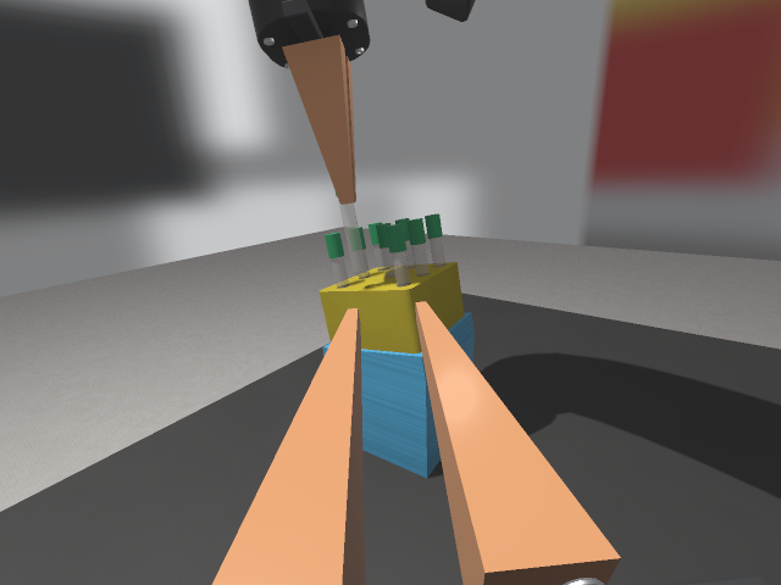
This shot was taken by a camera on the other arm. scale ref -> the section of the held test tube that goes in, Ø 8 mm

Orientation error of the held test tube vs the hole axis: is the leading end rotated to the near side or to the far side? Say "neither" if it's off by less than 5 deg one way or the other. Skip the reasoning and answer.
neither
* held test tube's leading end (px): [360, 276]

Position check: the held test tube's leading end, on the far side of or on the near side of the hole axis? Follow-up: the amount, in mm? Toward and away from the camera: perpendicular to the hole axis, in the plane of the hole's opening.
Can't tell exactly from this view: probably between 9.0 mm to the near side and 7.0 mm to the far side. I'd look again from closer, or from another side.
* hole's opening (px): [371, 285]
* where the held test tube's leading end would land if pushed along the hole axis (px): [363, 289]
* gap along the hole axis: 8.4 mm

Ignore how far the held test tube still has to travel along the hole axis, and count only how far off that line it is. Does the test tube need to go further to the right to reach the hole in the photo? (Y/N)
Y

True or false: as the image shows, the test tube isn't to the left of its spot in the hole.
False
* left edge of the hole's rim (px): [364, 287]
